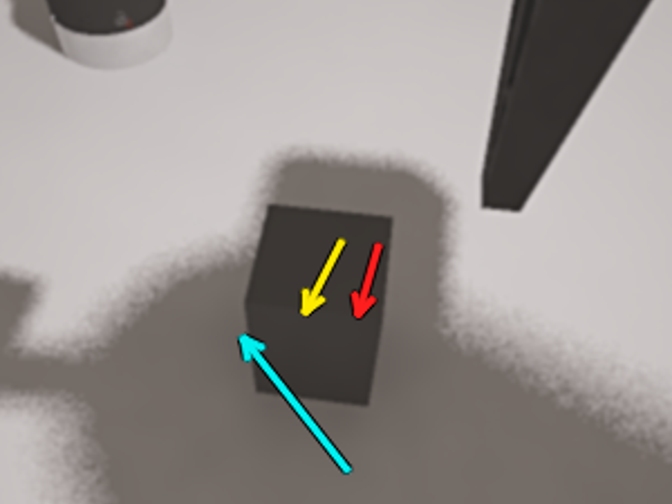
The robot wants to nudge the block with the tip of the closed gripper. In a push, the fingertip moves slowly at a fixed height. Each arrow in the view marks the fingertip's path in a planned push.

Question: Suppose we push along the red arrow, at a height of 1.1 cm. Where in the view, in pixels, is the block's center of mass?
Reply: (320, 309)

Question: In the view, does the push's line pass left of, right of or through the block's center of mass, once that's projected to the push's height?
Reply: Right of it

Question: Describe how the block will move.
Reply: It slides, and turns clockwise by about 25° (seen from above).
